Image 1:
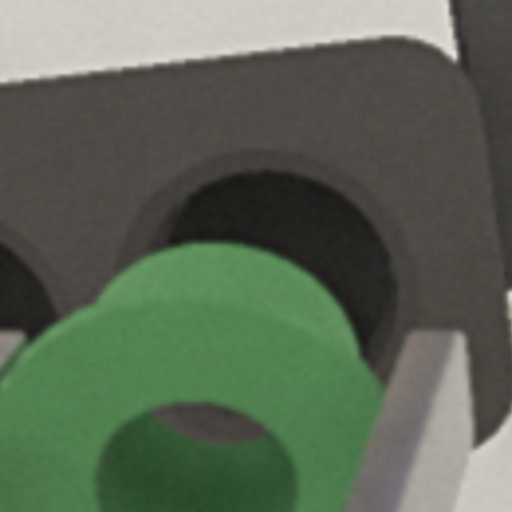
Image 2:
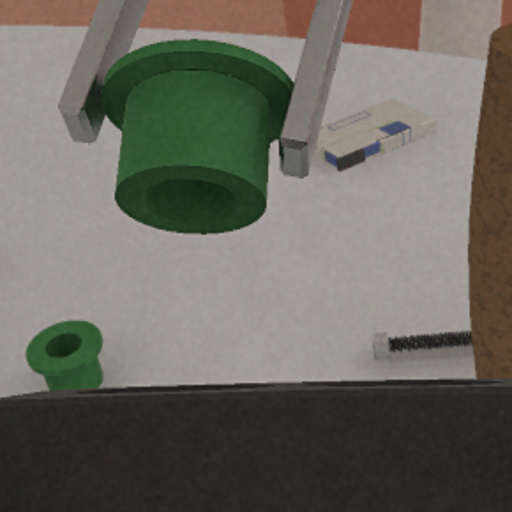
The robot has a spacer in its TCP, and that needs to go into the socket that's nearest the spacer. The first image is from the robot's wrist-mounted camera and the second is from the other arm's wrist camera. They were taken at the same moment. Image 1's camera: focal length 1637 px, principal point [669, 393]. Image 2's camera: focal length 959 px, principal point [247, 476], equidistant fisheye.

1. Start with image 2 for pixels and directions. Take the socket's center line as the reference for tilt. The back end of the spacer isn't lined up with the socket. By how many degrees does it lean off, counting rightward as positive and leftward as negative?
+6°

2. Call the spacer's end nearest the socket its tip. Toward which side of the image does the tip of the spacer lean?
Left

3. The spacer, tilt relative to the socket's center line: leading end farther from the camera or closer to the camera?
Closer

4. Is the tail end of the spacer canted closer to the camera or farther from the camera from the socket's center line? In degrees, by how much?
Farther, 18°

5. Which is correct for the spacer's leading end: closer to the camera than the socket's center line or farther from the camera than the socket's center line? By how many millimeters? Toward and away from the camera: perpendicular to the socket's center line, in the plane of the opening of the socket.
Farther, 2 mm
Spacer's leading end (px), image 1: [221, 368]
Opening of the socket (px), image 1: [268, 300]
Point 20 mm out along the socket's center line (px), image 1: [256, 328]
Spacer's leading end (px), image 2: [190, 202]
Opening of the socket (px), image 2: [175, 388]
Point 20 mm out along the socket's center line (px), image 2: [170, 243]
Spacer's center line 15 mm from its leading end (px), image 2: [198, 112]
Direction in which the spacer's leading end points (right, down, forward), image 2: [-0.05, 0.98, -0.19]
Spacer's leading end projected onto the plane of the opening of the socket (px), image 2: [195, 387]
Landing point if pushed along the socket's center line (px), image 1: [243, 324]
